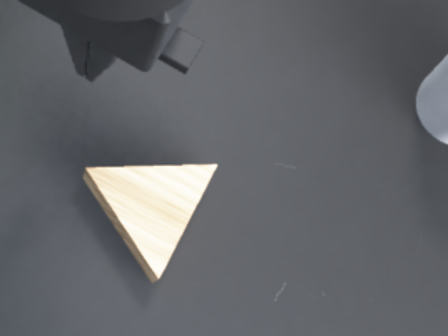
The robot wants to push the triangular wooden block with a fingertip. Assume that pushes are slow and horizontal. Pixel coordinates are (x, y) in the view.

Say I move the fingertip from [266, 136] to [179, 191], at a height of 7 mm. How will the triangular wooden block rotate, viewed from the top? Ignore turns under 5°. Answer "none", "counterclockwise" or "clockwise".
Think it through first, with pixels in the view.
In the view, it goes mostly left.
The center of mass is at [150, 207].
The push's line passes through the center of mass.
Pushing left, through the center of mass, slides it with almost no turn.
Answer: none
